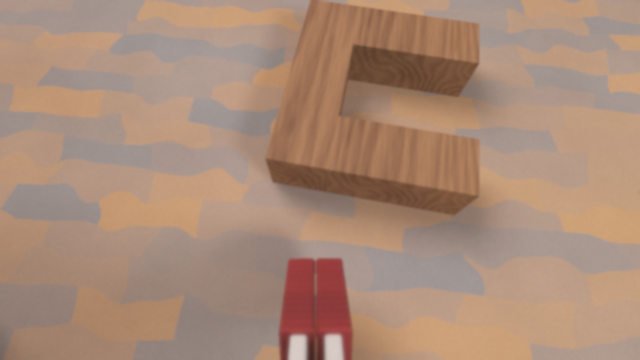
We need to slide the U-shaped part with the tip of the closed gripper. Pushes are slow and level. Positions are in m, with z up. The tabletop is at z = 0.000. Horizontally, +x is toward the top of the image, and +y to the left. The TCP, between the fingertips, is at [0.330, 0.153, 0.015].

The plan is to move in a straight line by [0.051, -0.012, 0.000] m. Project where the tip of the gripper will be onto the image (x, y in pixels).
[348, 143]

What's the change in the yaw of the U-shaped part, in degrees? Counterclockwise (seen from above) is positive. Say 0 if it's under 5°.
0

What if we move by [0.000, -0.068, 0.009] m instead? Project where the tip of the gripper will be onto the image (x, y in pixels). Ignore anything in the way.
[556, 285]

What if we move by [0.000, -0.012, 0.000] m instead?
[355, 288]

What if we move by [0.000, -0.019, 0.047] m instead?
[419, 263]
